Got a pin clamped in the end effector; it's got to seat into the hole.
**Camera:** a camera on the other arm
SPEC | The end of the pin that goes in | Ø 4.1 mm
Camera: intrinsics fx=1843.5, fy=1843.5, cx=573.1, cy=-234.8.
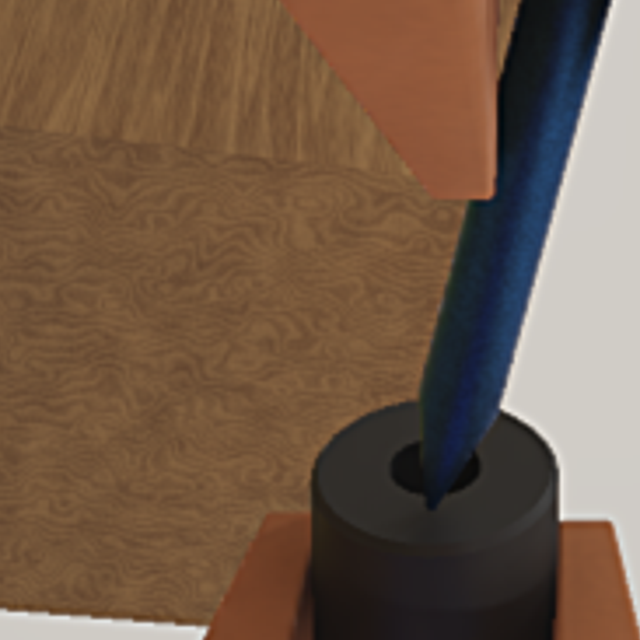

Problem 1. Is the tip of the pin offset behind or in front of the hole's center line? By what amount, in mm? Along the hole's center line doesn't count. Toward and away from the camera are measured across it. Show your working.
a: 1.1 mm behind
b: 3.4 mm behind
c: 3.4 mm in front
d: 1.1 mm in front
Tip at (430, 505), hole at (435, 466)
Gap along the axis ≈ 0.2 mm
Pushed straight in, it lands at (430, 509)
Its miss has a component of 42.9 px toward the viewer
Scale that way ≈ 12.76 px/mm
Offset = 42.9 / 12.76 = 3.4 mm
=> c
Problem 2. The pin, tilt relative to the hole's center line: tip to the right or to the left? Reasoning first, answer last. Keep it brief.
Tip at (430, 505)
20 mm back along its center line: (527, 143)
If it were straight, that would be at (430, 132)
The difference has a component of 97.0 px to the right
At about 21.67 px/mm, that's 97.0 / 21.67 = 4.5 mm
Its back end leans asin(4.5 / 20) = 13° that way, so its tip points to the left
=> Left
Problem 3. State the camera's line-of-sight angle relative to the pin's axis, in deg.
53
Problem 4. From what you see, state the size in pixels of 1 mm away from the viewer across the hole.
12.3
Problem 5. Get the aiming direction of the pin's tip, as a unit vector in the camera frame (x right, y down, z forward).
[-0.24, 0.94, 0.25]
